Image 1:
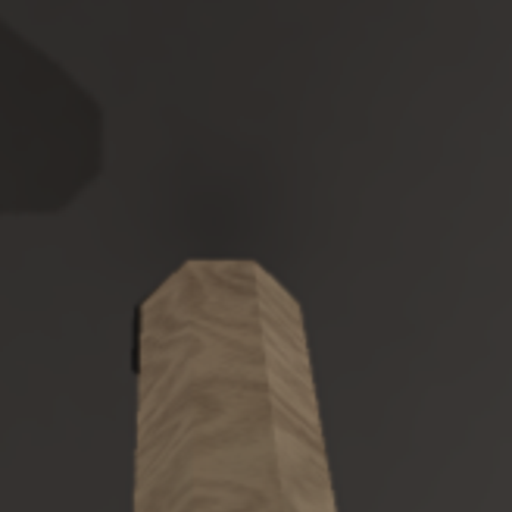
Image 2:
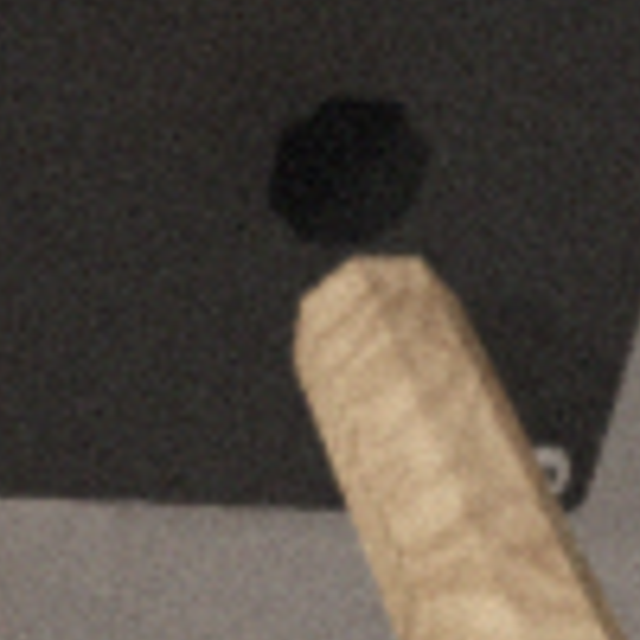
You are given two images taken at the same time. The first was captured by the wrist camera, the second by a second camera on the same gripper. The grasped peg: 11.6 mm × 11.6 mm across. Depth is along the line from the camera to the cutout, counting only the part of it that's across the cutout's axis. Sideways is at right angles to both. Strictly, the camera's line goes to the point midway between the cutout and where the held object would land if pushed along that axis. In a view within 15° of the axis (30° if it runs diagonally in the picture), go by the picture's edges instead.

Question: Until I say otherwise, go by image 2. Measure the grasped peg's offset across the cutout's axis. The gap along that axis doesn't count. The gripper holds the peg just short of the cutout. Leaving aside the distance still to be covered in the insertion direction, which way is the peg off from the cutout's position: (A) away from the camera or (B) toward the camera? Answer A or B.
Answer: A
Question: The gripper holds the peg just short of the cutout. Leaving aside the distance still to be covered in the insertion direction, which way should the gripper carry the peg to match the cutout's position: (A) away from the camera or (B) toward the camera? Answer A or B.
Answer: B
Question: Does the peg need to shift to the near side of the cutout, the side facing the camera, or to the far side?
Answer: near
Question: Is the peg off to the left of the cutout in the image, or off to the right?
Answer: It's off to the left.
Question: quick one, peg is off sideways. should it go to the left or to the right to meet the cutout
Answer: to the right
